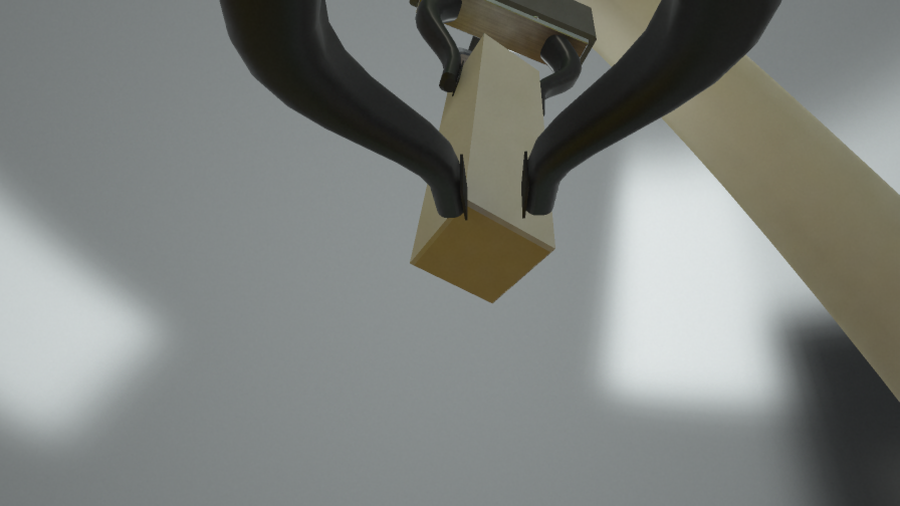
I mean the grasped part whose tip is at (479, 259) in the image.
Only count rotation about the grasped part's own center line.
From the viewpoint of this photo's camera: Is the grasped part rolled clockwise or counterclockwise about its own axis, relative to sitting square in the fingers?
Clockwise

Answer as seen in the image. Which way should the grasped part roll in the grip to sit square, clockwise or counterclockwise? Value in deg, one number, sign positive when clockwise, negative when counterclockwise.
-13

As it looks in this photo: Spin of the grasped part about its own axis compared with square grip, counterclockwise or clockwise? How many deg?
13° clockwise

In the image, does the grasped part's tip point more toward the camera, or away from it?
Toward

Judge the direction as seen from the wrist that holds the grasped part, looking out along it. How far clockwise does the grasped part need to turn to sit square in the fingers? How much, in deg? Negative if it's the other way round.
13
